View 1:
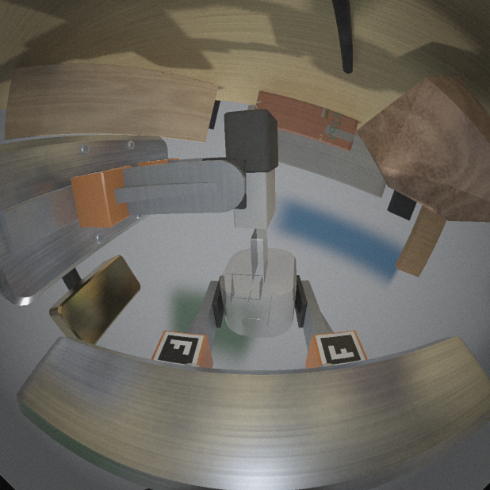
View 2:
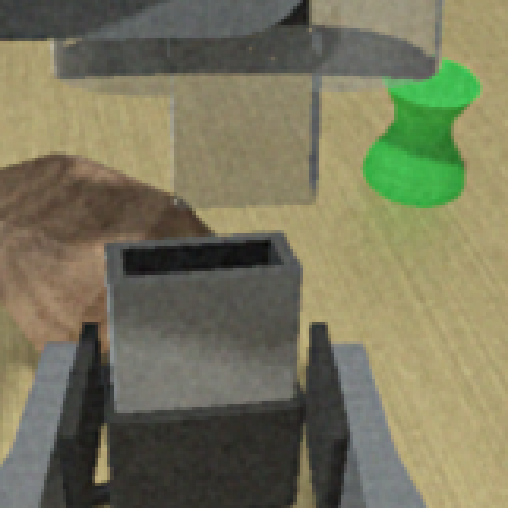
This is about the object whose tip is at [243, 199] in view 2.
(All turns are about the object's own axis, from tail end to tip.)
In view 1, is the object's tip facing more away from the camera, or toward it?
Toward
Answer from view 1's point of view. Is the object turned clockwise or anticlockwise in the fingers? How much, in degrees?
Clockwise, 8°
